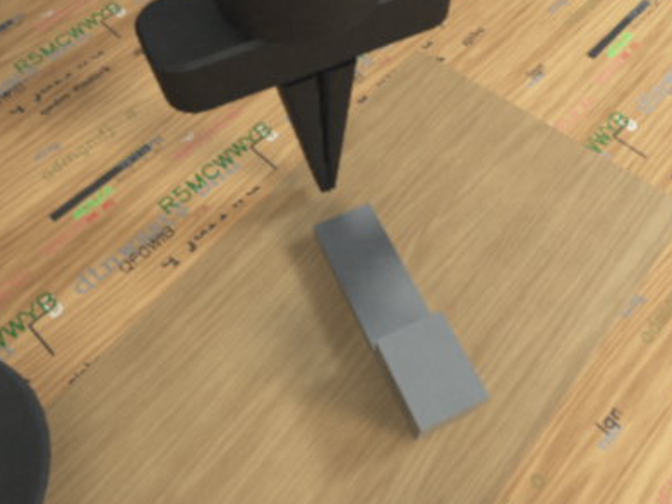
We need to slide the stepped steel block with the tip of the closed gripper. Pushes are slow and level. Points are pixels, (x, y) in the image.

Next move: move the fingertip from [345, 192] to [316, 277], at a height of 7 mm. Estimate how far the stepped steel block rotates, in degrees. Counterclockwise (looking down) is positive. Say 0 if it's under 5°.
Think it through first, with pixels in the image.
In the image, it goes mostly down.
The center of mass is at [403, 332].
The push's line passes left of the center of mass.
Pushing down, left of the center of mass, turns it counterclockwise.
Answer: 19
